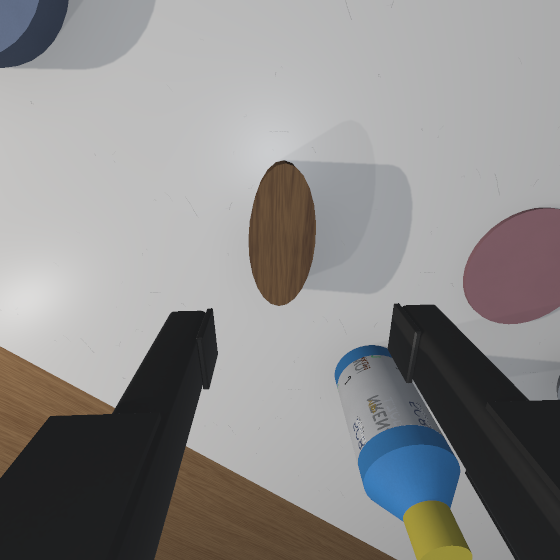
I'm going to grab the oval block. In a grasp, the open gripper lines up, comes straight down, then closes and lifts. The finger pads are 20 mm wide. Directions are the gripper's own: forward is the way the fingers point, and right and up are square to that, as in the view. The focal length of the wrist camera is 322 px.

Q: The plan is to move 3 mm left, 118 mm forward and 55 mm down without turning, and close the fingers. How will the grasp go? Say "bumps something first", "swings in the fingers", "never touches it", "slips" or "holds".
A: slips

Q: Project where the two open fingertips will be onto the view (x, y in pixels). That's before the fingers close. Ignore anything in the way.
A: (243, 308) and (325, 306)

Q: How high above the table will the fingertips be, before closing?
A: 24 mm

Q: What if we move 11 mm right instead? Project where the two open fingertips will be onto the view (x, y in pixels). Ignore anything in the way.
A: (246, 330) and (419, 325)

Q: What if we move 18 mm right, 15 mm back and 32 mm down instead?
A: (268, 427) and (442, 422)

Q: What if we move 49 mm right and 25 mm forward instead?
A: (336, 297) and (480, 293)

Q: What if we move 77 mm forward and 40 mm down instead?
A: (241, 319) and (341, 316)

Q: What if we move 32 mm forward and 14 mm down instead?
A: (229, 320) and (363, 316)

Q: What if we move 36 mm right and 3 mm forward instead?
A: (313, 324) and (482, 320)

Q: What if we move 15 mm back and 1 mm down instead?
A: (208, 360) and (405, 355)

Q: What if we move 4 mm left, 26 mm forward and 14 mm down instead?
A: (220, 326) and (359, 322)
